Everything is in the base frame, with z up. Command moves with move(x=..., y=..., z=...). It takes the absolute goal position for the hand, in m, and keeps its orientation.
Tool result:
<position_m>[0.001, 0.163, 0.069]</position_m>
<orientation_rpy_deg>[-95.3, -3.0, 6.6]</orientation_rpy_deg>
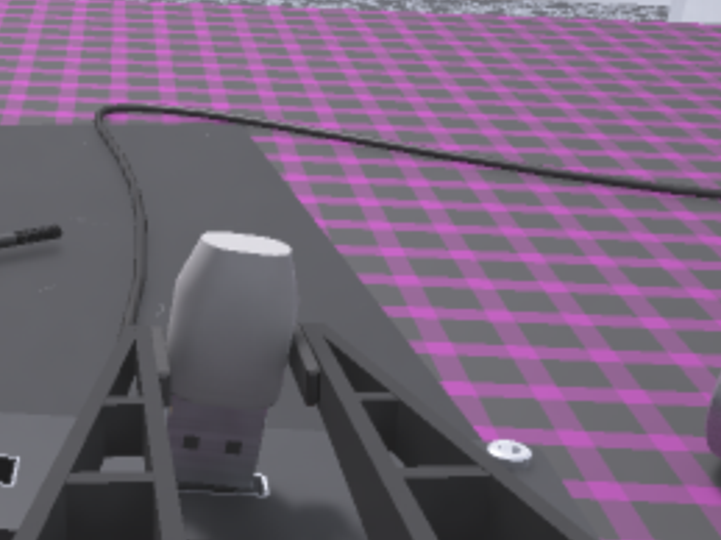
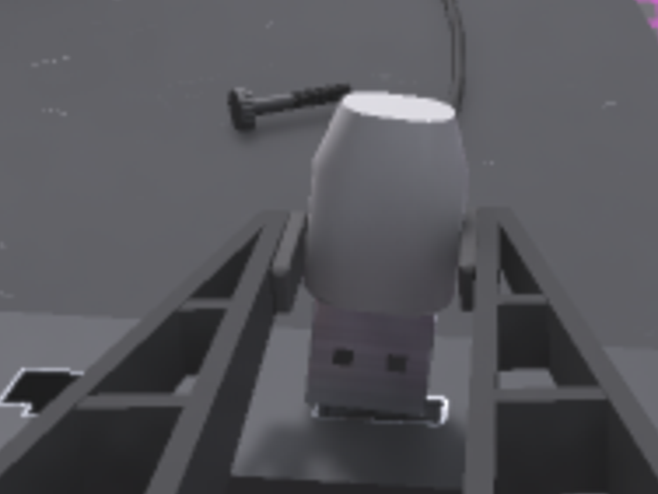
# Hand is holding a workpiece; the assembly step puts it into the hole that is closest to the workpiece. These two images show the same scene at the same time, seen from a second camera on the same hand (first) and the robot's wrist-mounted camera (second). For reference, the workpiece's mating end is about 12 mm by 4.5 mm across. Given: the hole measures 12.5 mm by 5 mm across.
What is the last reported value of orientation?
[-95.3, -3.0, 6.6]

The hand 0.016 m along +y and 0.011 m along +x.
move(x=0.012, y=0.179, z=0.069)
